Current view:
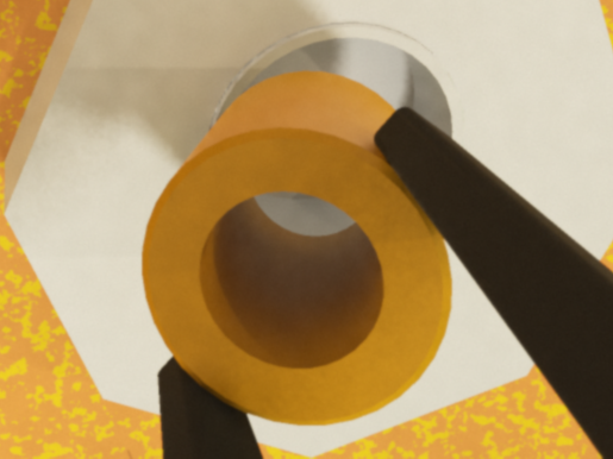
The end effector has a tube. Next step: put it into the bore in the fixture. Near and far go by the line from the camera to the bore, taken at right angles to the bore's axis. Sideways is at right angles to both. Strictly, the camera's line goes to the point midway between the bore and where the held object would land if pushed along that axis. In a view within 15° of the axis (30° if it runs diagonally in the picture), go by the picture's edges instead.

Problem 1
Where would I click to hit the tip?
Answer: (311, 175)
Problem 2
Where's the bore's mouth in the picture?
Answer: (337, 146)
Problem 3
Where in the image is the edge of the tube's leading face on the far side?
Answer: (363, 269)
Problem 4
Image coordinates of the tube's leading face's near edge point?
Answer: (259, 82)
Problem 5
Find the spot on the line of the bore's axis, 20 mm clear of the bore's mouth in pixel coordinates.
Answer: (379, 208)
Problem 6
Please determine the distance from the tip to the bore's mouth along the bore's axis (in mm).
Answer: 8
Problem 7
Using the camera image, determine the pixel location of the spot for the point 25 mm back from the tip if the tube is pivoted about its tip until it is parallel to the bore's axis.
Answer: (365, 265)
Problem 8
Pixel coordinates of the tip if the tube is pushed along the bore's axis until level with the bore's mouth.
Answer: (296, 151)
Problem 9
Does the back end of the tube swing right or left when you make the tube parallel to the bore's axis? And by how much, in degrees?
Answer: 8.2° right
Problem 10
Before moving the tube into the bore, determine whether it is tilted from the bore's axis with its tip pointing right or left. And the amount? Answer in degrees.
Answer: 8.2° right
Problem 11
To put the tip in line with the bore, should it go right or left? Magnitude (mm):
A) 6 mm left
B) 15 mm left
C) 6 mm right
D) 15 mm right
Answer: C
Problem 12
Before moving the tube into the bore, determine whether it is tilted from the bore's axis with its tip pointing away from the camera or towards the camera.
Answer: Away
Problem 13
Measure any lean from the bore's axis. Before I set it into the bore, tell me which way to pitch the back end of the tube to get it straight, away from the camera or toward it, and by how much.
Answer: Away from the camera by 23.7°
